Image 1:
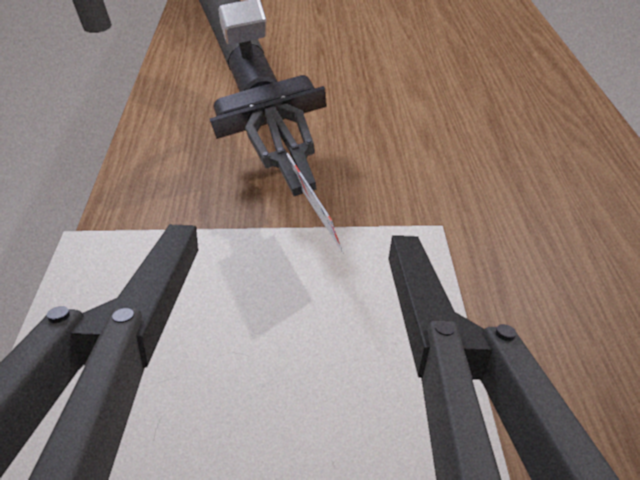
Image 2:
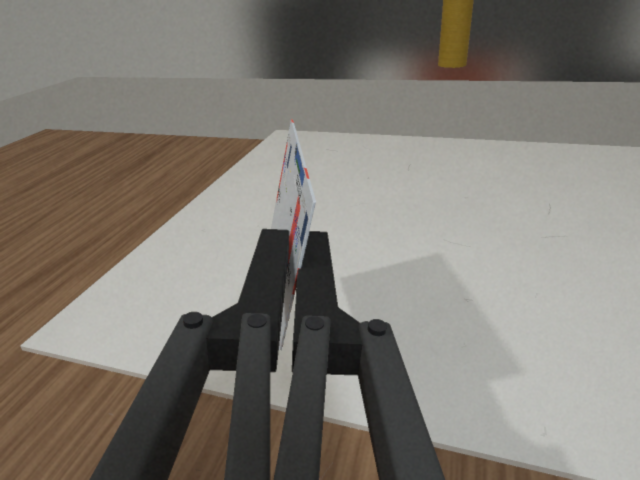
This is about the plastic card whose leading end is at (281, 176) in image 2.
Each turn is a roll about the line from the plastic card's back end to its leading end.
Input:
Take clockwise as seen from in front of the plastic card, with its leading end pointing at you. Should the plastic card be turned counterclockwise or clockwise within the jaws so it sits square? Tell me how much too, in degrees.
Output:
Clockwise, 9.0°
